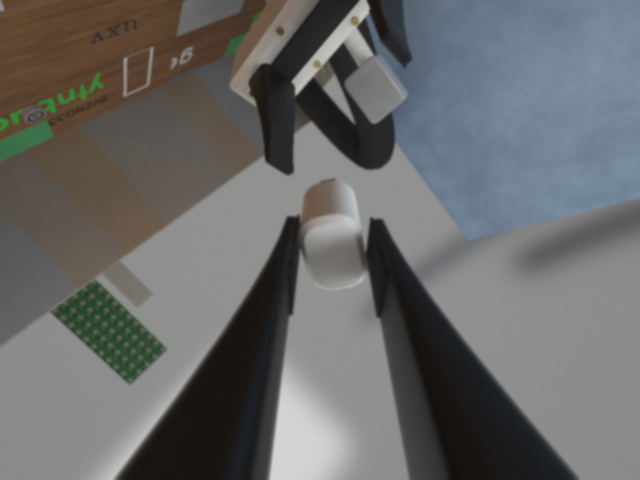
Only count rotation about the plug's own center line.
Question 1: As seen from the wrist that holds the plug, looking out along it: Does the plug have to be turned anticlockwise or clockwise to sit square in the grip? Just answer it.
Clockwise

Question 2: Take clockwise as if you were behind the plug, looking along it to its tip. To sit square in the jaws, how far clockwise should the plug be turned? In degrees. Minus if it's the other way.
15
